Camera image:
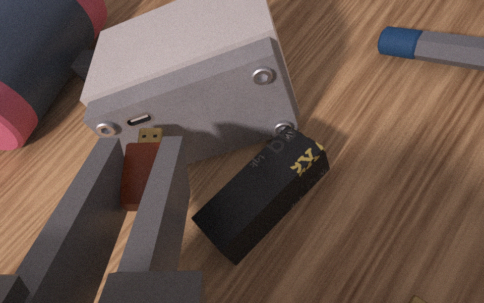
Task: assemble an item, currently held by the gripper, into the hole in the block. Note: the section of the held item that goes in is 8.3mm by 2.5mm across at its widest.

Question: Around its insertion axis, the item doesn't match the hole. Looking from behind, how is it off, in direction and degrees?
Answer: Clockwise by 18°
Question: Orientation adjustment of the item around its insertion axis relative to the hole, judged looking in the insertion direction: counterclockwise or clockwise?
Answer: counterclockwise
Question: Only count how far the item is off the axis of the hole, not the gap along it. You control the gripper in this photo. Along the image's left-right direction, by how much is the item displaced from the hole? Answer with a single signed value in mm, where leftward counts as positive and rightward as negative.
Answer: -4 mm
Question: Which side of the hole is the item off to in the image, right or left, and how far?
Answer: Right, 4 mm
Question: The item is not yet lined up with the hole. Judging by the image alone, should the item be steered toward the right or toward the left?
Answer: Toward the left
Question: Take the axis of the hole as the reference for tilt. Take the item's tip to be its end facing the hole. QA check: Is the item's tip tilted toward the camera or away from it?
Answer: The tip is tilted 14° toward the camera.
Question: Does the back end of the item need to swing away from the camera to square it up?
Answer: No
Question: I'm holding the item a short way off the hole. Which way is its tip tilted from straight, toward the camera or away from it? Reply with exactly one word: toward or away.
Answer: toward
